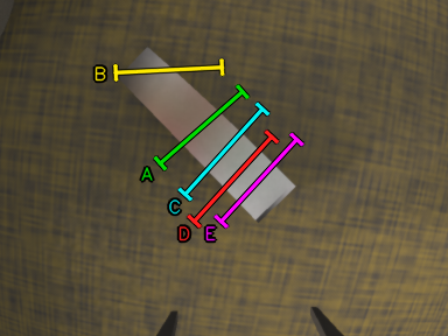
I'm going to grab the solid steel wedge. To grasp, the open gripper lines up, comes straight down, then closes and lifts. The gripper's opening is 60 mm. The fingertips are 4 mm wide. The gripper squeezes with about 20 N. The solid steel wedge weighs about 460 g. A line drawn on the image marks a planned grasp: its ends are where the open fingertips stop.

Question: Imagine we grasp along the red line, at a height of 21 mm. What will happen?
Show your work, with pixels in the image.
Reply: Open fingertips: (194, 221) and (271, 136)
Way in: clear.
The fingers overlap it by 14 mm from their tips.
Width at the pads: 25 mm
Once gripped, the pads press on it about 5° from head-on.
Weight: about 460 g
Center of mass: (218, 144), 17 mm horizontally from the middle of where it's gripped
The pads can hold that.
Answer: It's held firmly, and lifts cleanly.
